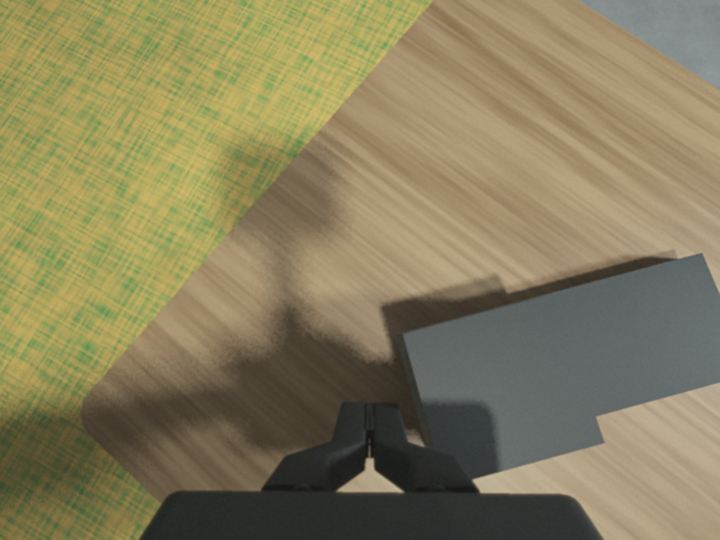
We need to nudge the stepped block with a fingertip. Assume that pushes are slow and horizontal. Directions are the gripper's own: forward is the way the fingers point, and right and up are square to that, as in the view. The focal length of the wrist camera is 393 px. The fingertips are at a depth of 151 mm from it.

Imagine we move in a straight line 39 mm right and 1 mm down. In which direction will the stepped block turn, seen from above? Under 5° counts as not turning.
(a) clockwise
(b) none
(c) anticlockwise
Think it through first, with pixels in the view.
The push goes from (369, 416) to (472, 419).
In the view, it goes mostly right.
The center of mass is at (532, 365). Projected to the push's height, it's at (548, 368).
The push's line passes below the center of mass.
Pushing right, below the center of mass, turns it counterclockwise.
Answer: c

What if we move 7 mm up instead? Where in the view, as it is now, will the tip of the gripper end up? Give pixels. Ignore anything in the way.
(369, 399)
